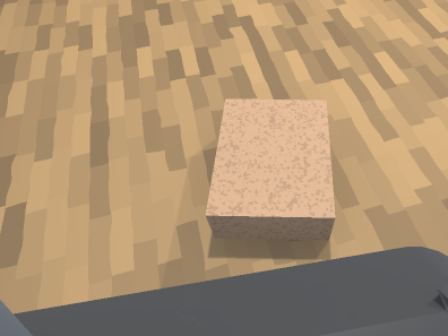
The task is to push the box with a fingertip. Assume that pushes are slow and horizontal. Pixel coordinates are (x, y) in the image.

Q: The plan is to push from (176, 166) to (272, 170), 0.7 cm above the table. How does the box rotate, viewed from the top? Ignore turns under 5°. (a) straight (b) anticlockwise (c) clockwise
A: a
